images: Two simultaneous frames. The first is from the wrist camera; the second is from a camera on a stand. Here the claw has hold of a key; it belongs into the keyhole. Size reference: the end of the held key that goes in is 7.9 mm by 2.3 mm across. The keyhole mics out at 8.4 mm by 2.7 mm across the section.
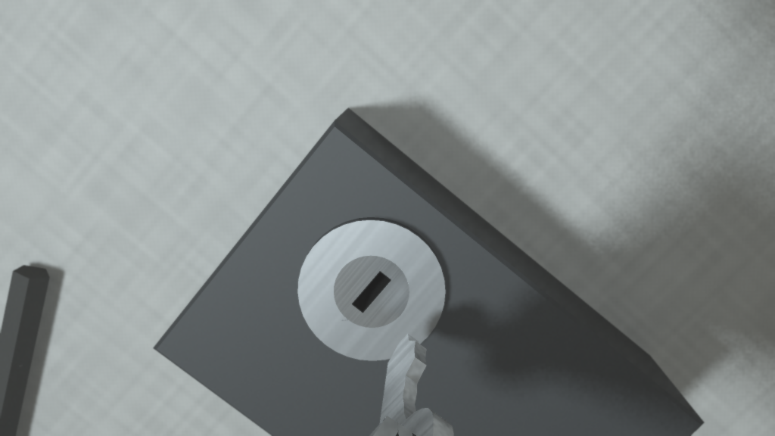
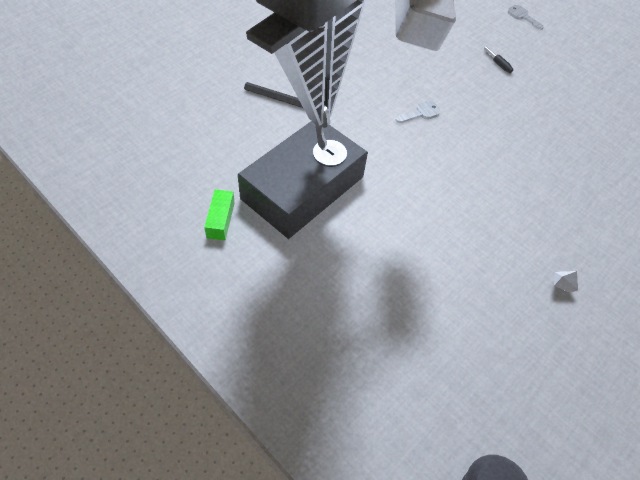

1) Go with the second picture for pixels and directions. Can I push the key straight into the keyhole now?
Not yet. Swing the key's tail end 9° right and 3° toward the camera, pivoting on its tip. Shift the key 5 mm right and 7 mm away from the camera. Then guide it straight in.
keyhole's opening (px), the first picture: (371,292)
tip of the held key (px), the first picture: (408,341)
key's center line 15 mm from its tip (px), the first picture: (403,394)
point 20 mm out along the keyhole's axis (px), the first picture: (365,333)
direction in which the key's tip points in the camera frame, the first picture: [0.08, -0.38, 0.92]
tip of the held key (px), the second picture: (323,149)
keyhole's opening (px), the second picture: (330,152)
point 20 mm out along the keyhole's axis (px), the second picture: (331,134)
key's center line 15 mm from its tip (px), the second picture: (321,135)
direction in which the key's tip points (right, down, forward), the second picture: [0.10, 0.60, 0.79]
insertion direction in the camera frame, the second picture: [-0.06, 0.55, 0.83]
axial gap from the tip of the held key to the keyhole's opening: 10 mm
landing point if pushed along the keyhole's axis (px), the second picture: (322,157)
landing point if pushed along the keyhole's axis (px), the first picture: (408,320)

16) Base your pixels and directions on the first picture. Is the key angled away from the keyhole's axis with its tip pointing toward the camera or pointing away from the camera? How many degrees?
10° toward

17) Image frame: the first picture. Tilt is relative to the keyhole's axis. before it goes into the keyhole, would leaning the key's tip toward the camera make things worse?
yes
